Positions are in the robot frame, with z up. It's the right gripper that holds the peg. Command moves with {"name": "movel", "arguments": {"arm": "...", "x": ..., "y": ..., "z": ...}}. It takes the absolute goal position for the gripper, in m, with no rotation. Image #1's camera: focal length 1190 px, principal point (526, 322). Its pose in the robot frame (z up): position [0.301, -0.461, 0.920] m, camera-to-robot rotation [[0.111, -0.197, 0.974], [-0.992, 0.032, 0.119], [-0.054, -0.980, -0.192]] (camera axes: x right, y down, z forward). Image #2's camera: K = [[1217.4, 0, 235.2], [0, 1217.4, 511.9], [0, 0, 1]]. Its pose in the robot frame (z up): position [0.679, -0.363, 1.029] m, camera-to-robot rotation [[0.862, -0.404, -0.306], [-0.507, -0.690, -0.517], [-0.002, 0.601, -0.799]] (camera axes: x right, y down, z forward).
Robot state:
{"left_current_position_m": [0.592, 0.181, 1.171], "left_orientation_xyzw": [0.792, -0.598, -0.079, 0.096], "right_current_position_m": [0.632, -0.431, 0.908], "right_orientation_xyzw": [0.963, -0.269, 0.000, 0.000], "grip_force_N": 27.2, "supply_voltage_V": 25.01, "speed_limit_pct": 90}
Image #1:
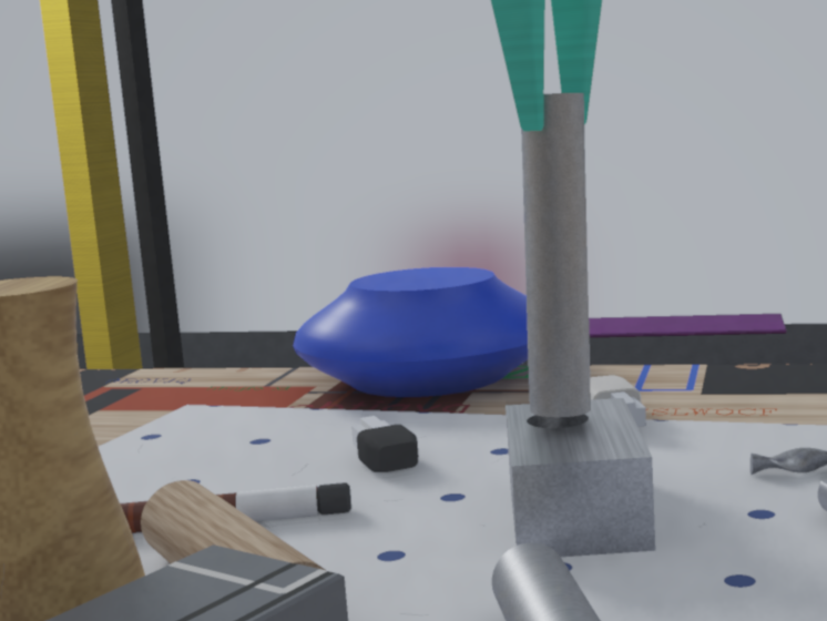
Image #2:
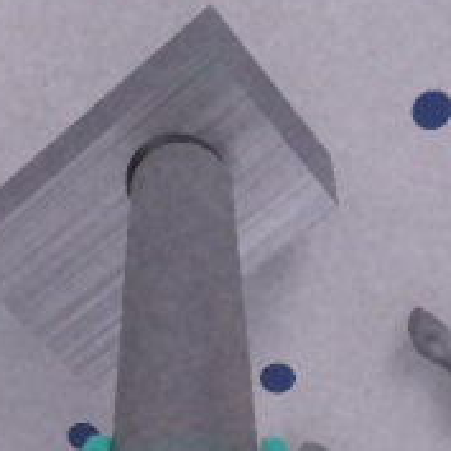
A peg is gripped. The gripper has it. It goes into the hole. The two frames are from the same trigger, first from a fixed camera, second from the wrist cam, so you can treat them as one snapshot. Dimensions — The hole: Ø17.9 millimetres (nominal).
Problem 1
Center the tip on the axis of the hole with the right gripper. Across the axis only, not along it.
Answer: {"name": "movel", "arguments": {"arm": "right", "x": 0.631, "y": -0.430, "z": 0.908}}

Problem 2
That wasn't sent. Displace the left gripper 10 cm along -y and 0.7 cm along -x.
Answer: {"name": "movel", "arguments": {"arm": "left", "x": 0.585, "y": 0.081, "z": 1.171}}
